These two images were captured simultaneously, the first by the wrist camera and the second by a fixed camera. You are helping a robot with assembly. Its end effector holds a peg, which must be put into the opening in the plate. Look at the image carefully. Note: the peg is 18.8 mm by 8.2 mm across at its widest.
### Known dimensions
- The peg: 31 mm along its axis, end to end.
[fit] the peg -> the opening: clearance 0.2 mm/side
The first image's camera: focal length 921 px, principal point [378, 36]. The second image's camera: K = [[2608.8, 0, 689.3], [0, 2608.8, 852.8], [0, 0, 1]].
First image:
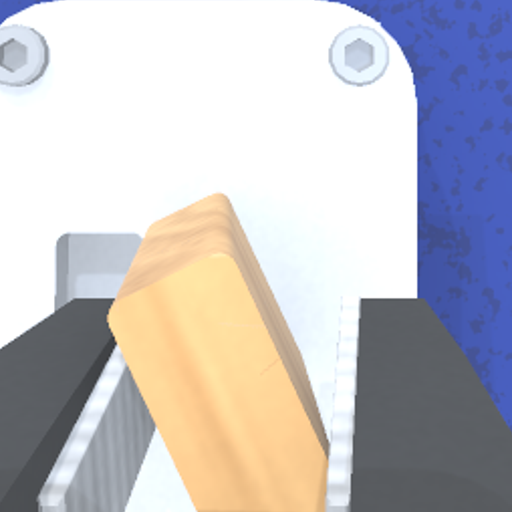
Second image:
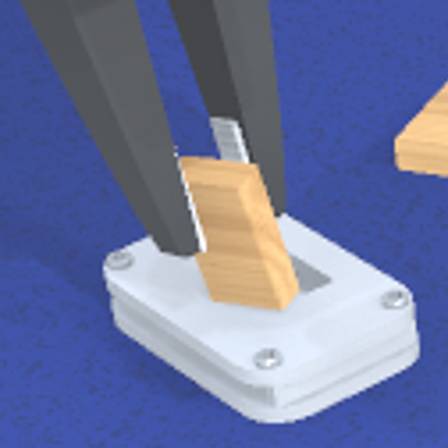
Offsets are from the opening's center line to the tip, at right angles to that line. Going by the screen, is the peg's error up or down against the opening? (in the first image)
The error is up on the screen.

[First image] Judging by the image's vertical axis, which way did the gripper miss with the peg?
Up

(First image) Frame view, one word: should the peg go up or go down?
down

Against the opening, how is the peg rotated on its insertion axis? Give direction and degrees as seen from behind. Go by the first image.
Anticlockwise 25.0°

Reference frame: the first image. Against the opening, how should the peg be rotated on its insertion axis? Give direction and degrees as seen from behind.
Clockwise 25.0°

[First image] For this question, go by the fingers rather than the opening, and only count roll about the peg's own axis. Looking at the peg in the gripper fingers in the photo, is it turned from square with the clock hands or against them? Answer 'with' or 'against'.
against

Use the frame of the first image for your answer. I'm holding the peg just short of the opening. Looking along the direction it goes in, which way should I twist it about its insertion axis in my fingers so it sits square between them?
Clockwise

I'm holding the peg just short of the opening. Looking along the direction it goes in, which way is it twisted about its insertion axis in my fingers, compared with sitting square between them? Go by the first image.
Counterclockwise

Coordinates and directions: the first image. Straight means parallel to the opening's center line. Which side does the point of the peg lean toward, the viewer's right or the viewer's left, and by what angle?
The viewer's left, 10.0°

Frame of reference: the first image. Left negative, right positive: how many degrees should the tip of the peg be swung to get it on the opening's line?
10.0°

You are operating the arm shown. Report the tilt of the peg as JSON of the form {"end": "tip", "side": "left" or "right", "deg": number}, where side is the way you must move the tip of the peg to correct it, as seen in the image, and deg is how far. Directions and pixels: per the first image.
{"end": "tip", "side": "right", "deg": 10.0}

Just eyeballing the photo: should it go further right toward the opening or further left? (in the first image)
It should go further left.
